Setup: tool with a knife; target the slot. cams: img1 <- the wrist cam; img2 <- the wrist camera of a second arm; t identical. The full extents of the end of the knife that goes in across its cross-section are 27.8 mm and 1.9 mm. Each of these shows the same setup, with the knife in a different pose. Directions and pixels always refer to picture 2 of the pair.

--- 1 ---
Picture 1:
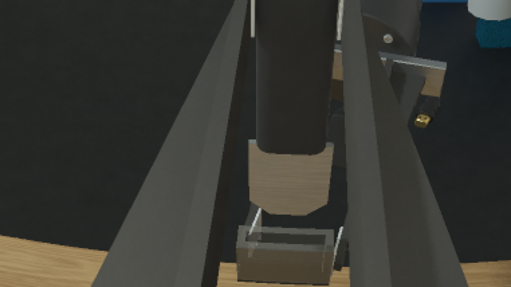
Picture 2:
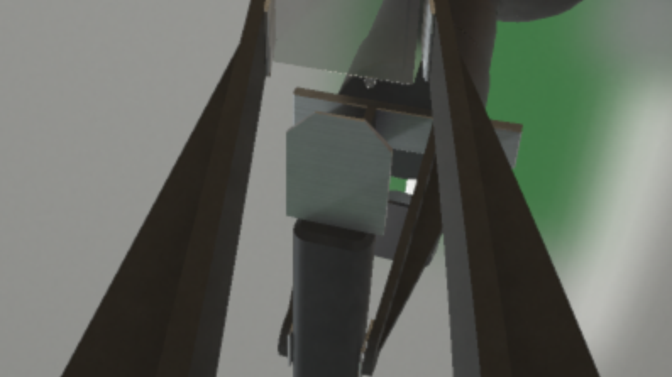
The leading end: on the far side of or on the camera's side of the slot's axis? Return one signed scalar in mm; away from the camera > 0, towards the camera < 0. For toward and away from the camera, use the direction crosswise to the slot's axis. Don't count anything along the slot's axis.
1.3

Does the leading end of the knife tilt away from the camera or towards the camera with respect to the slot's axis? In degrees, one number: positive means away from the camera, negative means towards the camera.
0
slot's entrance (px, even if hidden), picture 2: (339, 60)
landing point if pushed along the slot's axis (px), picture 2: (341, 57)
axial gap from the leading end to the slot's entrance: 17.8 mm

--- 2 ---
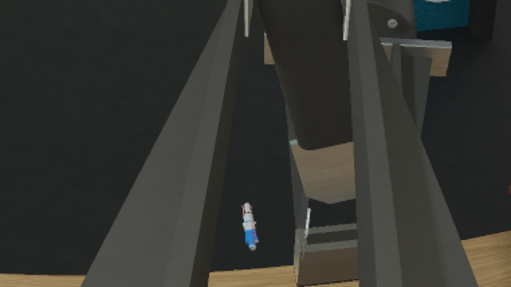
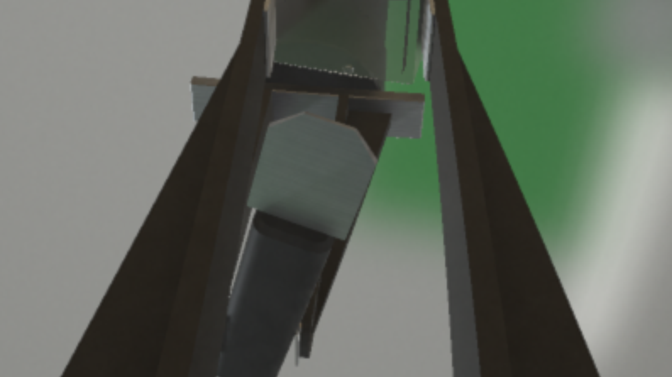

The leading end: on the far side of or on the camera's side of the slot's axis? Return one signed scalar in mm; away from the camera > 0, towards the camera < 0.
-7.6

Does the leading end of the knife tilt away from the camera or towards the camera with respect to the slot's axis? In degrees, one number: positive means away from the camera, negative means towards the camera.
-5
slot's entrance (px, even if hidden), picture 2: (339, 60)
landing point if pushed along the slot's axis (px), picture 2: (331, 78)
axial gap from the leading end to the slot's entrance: 12.4 mm

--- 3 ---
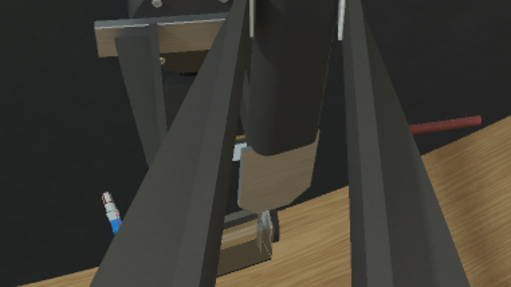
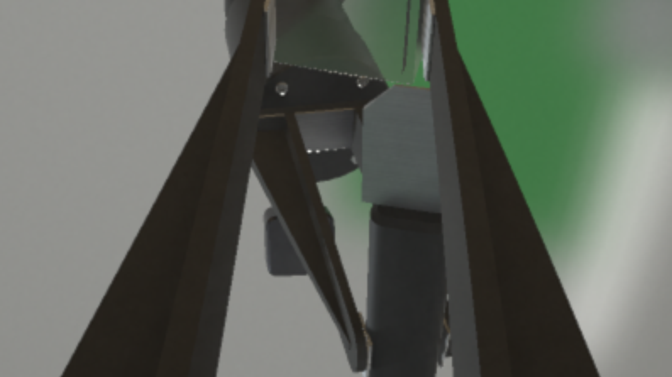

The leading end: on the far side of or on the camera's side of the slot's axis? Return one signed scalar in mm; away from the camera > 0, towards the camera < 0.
-2.6

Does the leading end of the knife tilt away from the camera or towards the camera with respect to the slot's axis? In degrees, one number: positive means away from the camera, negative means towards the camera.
2
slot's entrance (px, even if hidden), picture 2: (339, 60)
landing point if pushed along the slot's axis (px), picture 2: (422, 71)
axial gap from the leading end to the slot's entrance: 4.9 mm

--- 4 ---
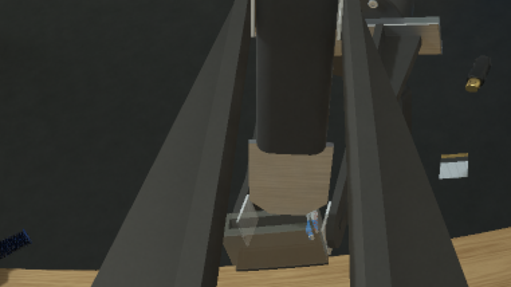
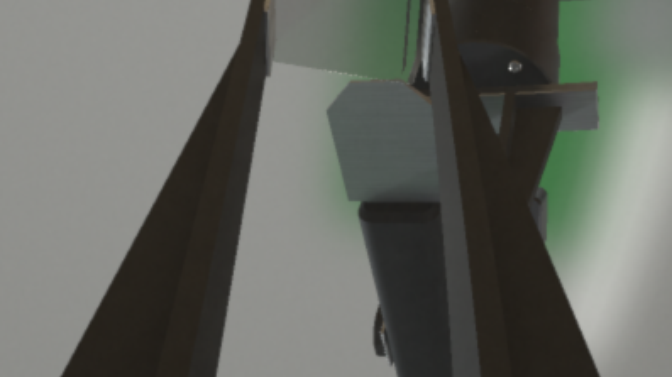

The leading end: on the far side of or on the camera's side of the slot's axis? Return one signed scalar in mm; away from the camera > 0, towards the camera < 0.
-0.1

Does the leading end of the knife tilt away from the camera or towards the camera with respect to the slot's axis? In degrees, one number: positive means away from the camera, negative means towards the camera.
3
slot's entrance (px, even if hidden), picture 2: (339, 60)
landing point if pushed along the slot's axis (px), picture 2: (376, 61)
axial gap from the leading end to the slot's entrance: 5.5 mm
